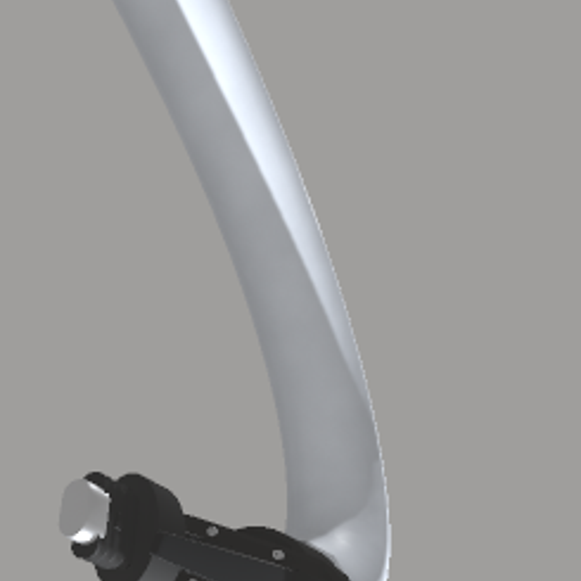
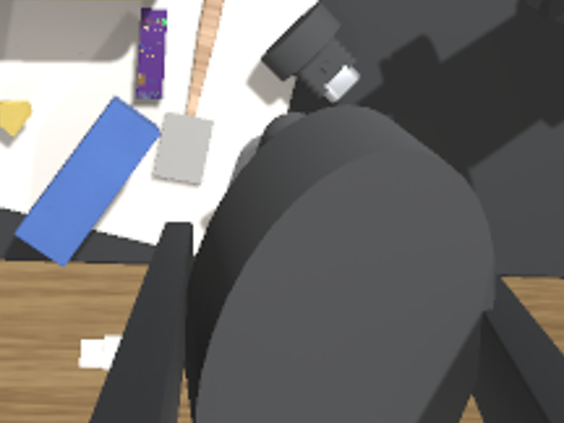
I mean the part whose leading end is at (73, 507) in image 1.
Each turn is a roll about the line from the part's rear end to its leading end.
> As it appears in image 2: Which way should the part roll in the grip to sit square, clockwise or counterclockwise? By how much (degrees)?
18° counterclockwise
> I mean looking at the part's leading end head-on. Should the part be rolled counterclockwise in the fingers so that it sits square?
no
